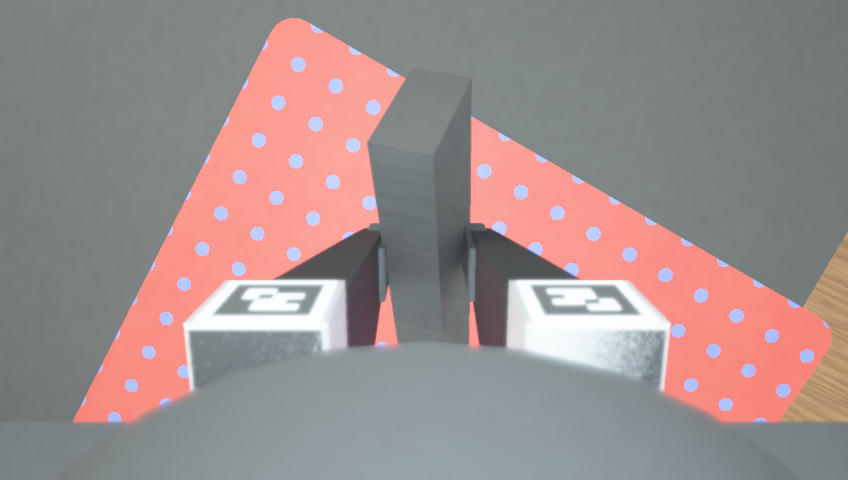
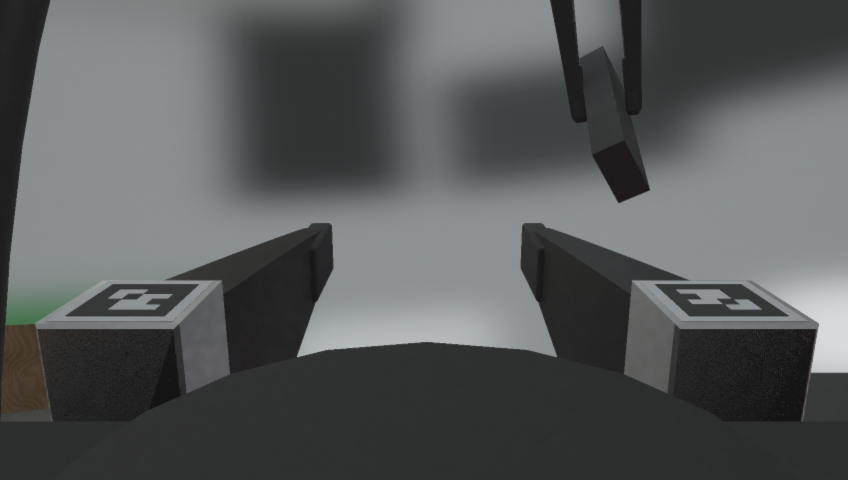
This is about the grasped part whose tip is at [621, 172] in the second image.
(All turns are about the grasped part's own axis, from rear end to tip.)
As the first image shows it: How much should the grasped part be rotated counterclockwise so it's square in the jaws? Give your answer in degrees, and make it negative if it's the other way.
19
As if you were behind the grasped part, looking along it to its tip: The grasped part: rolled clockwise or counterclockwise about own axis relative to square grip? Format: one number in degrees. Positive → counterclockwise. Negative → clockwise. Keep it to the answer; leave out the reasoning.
-19
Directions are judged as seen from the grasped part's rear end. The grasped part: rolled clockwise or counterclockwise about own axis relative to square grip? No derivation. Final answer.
clockwise
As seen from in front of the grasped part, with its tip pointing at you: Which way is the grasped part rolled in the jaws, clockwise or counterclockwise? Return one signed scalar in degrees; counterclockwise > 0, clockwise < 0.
19
